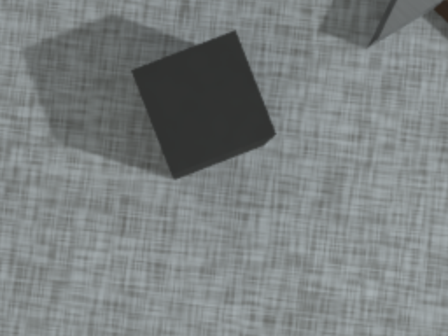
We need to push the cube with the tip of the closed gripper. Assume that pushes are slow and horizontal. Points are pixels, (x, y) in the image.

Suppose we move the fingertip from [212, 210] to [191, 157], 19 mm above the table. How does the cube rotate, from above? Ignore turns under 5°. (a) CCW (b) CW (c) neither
b
